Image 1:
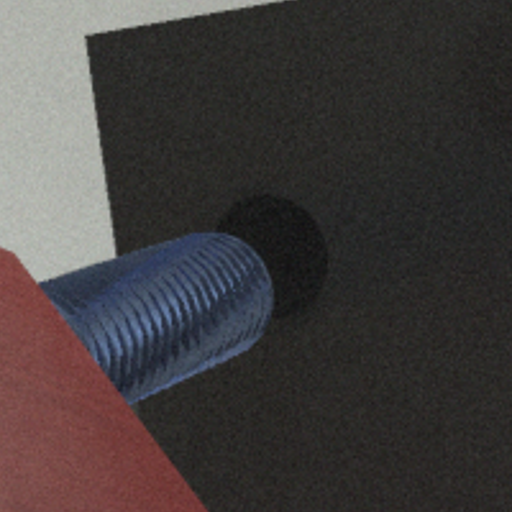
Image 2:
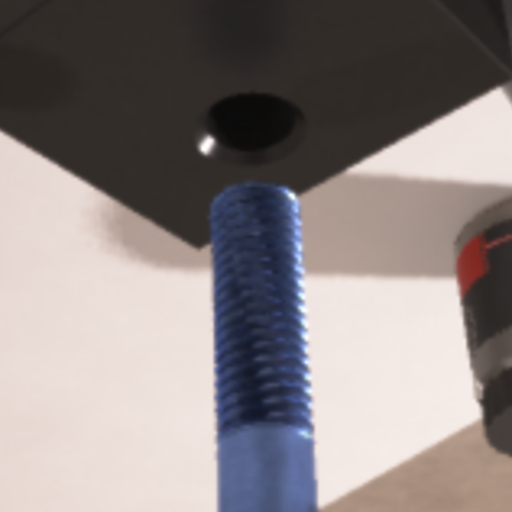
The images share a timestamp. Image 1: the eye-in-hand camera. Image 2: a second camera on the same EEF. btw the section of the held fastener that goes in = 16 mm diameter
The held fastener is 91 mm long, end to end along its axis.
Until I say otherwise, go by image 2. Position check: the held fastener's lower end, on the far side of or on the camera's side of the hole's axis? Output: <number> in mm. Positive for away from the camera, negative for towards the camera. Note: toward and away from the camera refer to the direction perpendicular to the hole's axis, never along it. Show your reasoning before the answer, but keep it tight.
Image 2: tip at (254, 206), hole at (250, 130)
Image 1: tip at (216, 292), hole at (262, 259)
Let g be the gap along the axis, d the offset away from image 2's camera, and s the offset to the right in image 2
s ≈ -0.2 mm
In image 2 it looks 13.2 mm out along the axis: 0.77 g + 0.64 d = 13.2
In image 1 it looks 1.9 mm across the axis (down is positive): -0.79 d + 0.61 s = 1.9
Solving: g = 19.3 mm, d = -2.6 mm
So: -2.6
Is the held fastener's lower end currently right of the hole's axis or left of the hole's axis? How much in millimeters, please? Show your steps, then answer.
Tip at (254, 206), hole at (250, 130)
Gap along the axis ≈ 19.3 mm
Pushed straight in, it lands at (249, 121)
Its miss has a component of 1.0 px left
Scale that way ≈ 5.48 px/mm
Offset = 1.0 / 5.48 = 0.2 mm
So: Left, 0.2 mm
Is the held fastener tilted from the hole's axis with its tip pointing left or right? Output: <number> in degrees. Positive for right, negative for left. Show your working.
Tip at (254, 206)
50 mm back along its center line: (266, 462)
If it were straight, that would be at (271, 463)
The difference has a component of 5.6 px left
At about 6.38 px/mm, that's 5.6 / 6.38 = 0.9 mm
Its back end leans asin(0.9 / 50) = 1° that way, so its tip points right
So: 1
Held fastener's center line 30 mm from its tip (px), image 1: (104, 336)
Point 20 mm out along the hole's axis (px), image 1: (196, 283)
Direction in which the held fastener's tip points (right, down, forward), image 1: [0.55, -0.14, 0.82]
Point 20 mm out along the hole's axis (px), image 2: (256, 218)
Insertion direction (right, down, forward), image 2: [-0.06, -0.88, 0.47]
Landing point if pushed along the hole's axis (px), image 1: (278, 268)
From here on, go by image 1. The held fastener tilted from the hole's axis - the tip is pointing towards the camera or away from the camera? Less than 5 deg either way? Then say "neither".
neither
